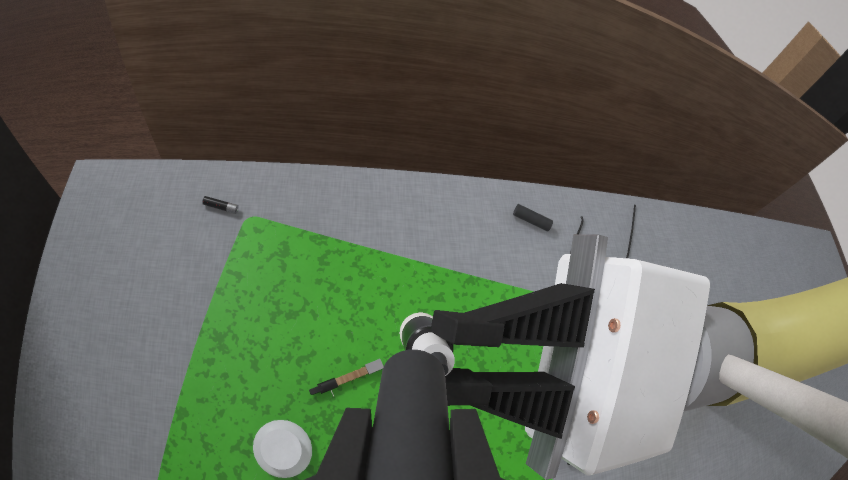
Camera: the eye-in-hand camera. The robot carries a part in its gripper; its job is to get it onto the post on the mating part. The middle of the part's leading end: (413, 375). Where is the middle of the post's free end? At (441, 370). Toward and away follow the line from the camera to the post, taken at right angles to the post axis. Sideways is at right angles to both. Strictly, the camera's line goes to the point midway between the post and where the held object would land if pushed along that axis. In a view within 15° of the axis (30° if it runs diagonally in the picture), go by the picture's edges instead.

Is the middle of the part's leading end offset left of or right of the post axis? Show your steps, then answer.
Leading end at (413, 375), post at (441, 370)
Gap along the axis ≈ 4.2 mm
Pushed straight on, it lands at (411, 371)
Its miss has a component of 27.6 px left
Scale that way ≈ 3.68 px/mm
Offset = 27.6 / 3.68 = 7.5 mm
Answer: Left
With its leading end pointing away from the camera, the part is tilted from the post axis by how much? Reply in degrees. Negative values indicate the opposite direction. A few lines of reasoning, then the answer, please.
Leading end at (413, 375)
30 mm back along its center line: (410, 454)
If it were straight, that would be at (429, 422)
The difference has a component of 25.1 px farther from the camera
At about 4.46 px/mm, that's 25.1 / 4.46 = 5.6 mm
Its rear end leans asin(5.6 / 30) = 11° that way, so its leading end points closer to the camera
Answer: -11
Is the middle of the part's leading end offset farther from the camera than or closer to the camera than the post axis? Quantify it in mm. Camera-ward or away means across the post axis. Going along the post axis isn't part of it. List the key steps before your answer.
Leading end at (413, 375), post at (441, 370)
Gap along the axis ≈ 4.2 mm
Pushed straight on, it lands at (411, 371)
Its miss has a component of 11.4 px closer to the camera
Scale that way ≈ 3.44 px/mm
Offset = 11.4 / 3.44 = 3.3 mm
Answer: Closer, 3.3 mm
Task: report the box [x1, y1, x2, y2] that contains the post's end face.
[435, 364, 448, 376]
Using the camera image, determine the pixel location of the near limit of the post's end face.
(439, 364)
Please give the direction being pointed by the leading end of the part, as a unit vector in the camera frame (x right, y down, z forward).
[0.00, -0.24, 0.97]
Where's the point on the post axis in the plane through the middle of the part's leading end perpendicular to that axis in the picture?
(444, 374)
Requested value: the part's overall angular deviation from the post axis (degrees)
16°
